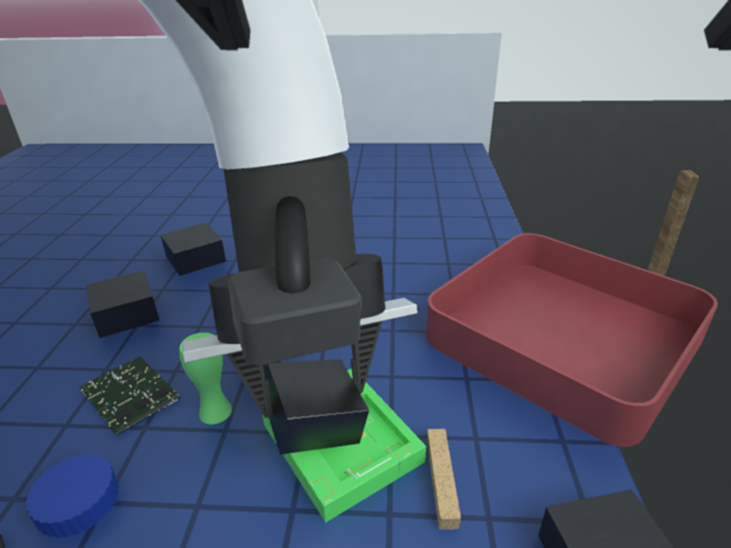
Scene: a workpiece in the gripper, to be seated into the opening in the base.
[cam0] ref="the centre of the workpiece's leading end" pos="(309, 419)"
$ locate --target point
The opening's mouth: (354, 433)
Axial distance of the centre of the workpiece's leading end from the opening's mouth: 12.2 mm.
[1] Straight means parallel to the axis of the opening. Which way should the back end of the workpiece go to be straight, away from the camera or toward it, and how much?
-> Toward the camera, 5 degrees.
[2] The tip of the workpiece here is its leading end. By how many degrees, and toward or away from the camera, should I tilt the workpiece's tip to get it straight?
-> 5 degrees, away from the camera.
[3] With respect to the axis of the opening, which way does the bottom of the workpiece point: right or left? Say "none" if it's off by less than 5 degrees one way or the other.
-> Left
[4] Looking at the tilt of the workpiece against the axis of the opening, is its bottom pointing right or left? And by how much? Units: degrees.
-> Left, 15 degrees
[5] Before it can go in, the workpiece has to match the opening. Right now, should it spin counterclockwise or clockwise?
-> counterclockwise
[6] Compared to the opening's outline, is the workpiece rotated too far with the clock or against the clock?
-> with
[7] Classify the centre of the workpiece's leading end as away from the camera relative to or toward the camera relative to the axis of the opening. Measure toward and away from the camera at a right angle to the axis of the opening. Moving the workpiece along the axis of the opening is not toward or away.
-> Away
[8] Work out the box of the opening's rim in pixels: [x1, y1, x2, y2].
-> [300, 393, 410, 482]
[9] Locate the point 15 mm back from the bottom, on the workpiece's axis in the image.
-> (313, 400)
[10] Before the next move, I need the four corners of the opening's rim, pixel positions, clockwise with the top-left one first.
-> (300, 425), (365, 393), (410, 441), (340, 482)
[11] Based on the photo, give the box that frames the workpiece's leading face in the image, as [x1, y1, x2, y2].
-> [261, 390, 359, 455]
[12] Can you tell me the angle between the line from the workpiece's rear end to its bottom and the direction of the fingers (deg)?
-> 20 degrees
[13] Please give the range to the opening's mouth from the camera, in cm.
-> 33.2 cm
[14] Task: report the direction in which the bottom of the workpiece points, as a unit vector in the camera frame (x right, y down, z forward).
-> [-0.22, 0.88, 0.41]
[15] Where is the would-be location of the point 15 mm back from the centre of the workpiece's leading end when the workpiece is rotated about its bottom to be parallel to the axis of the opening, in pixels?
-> (307, 402)
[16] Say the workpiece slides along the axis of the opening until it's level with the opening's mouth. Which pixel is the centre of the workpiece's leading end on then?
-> (310, 433)
